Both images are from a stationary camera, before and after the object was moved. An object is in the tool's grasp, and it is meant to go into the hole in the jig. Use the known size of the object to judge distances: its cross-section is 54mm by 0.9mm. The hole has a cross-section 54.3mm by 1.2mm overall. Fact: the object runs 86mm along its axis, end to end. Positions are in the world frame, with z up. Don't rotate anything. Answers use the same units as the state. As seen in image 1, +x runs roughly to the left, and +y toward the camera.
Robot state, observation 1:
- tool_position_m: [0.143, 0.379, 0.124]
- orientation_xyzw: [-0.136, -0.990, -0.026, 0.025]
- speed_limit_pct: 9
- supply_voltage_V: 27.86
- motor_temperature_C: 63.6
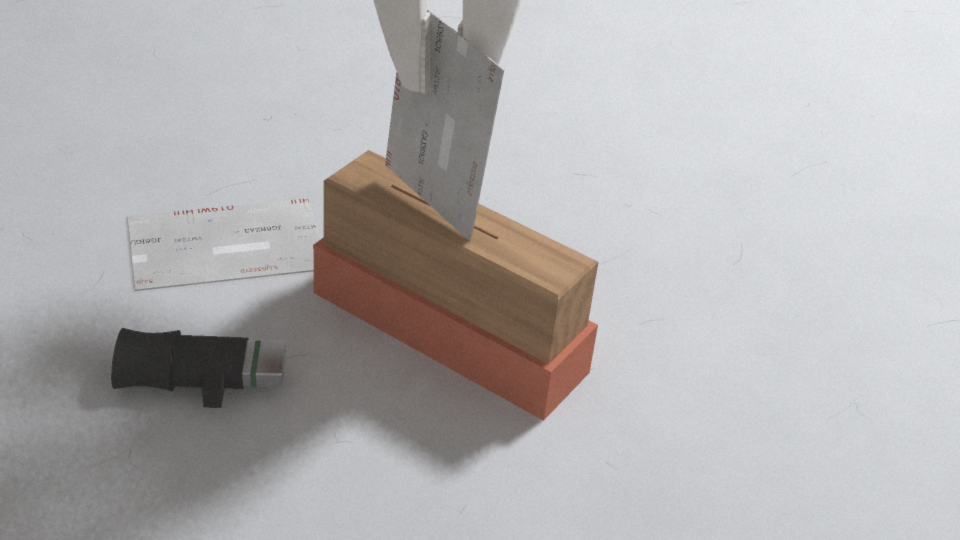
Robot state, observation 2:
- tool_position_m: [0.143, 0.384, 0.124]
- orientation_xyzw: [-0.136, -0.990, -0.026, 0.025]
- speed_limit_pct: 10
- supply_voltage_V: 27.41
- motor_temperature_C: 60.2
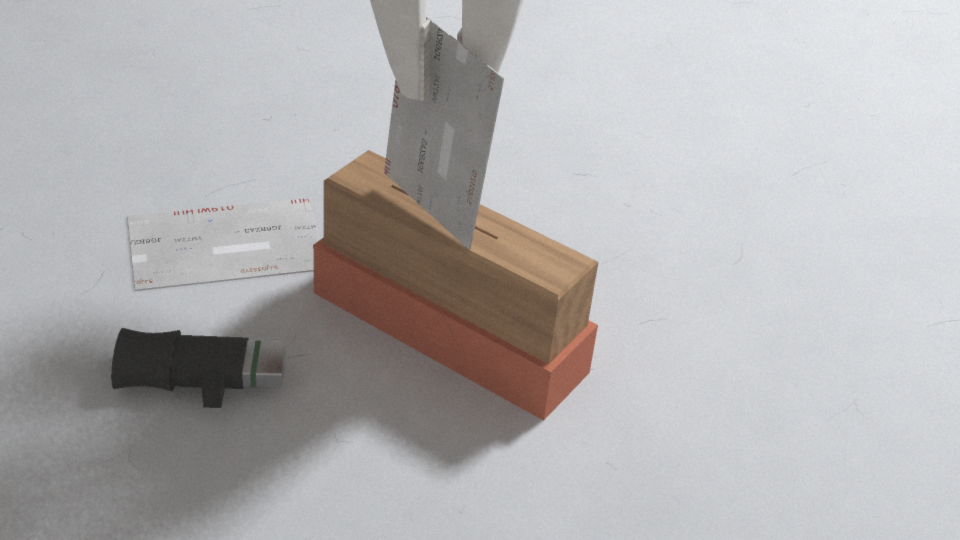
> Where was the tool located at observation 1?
[0.143, 0.379, 0.124]
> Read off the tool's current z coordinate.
0.124
